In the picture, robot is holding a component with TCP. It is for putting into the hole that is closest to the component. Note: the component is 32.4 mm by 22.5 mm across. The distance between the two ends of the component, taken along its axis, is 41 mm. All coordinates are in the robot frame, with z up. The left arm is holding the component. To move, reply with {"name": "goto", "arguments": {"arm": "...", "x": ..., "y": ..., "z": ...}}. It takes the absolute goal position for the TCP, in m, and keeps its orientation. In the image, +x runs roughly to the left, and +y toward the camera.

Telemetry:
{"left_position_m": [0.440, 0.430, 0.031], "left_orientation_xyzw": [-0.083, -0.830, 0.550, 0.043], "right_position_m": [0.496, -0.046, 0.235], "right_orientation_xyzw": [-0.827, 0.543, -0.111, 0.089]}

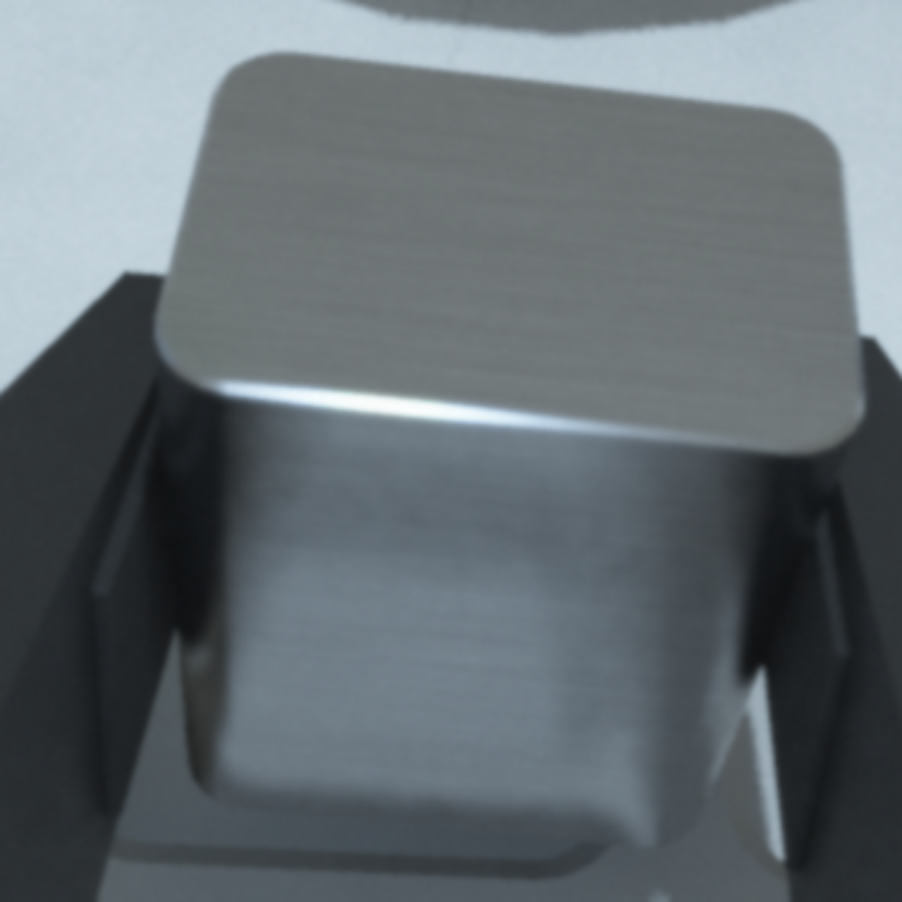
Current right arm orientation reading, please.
[-0.827, 0.543, -0.111, 0.089]
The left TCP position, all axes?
[0.440, 0.430, 0.031]
